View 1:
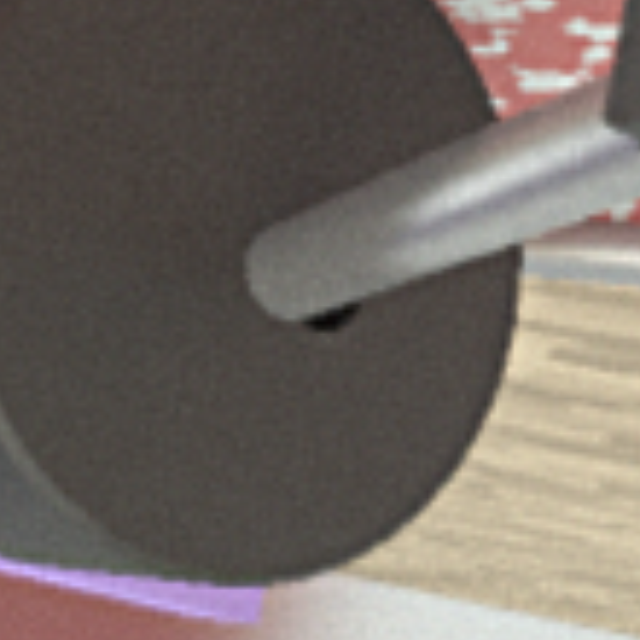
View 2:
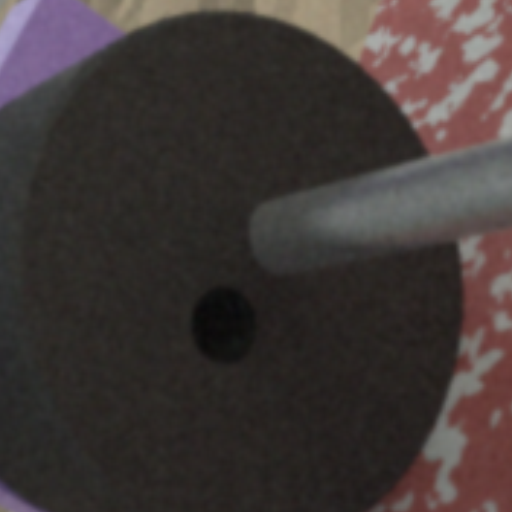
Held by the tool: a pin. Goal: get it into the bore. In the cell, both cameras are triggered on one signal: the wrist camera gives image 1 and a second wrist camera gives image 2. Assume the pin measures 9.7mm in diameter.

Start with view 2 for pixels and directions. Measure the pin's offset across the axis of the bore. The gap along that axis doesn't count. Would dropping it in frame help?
Yes
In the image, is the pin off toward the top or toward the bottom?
Top
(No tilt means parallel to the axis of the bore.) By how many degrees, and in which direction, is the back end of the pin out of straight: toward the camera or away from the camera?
8.4°, away from the camera
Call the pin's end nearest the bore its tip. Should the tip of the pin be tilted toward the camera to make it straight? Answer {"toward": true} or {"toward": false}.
{"toward": false}
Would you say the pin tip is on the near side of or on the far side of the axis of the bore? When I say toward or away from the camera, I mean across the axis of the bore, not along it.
Far side
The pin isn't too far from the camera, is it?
Yes, it is.
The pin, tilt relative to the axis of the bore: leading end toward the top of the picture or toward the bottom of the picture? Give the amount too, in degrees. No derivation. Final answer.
Down, 1.5°
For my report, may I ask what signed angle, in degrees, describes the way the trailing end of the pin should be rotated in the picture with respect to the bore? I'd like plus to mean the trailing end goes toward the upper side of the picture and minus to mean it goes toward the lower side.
-1.5°
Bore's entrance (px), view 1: [325, 284]
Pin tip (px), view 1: [289, 271]
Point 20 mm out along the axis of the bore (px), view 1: [464, 263]
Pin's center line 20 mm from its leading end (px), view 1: [416, 219]
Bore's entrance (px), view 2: [224, 325]
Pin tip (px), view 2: [278, 238]
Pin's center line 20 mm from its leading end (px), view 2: [392, 210]
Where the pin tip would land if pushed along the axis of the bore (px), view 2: [242, 245]
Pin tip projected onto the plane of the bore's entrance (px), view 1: [237, 280]
